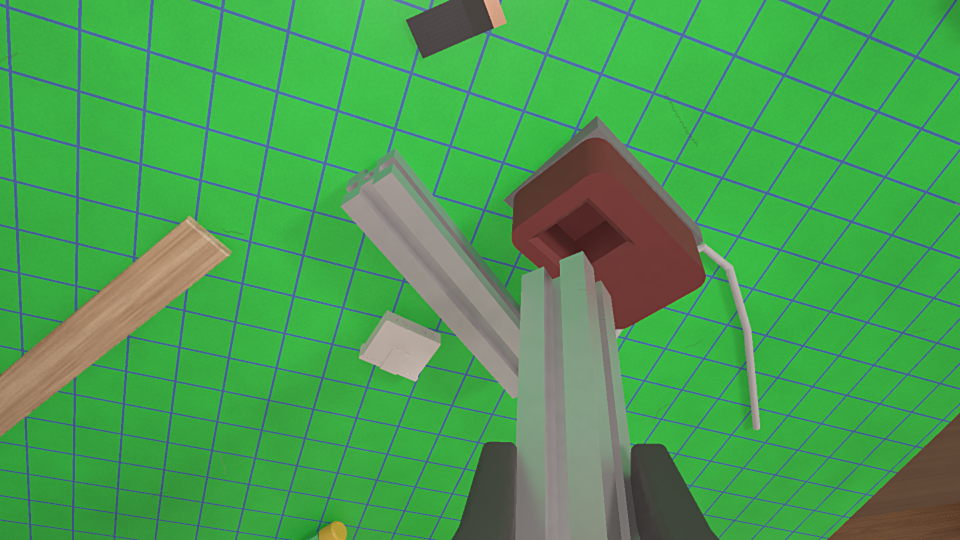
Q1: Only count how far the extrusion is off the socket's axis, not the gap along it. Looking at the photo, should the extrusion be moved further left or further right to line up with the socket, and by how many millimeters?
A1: Further right, 5.7 mm
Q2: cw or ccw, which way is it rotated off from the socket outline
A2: cw
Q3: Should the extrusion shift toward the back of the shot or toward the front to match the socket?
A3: Toward the front
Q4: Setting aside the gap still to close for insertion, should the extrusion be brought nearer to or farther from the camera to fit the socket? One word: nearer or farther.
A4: nearer
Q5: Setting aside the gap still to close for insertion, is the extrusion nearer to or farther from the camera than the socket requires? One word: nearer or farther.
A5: farther
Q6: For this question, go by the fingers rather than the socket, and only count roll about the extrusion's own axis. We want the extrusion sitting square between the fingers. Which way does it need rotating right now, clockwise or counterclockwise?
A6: It needs rotating clockwise, by 27°.
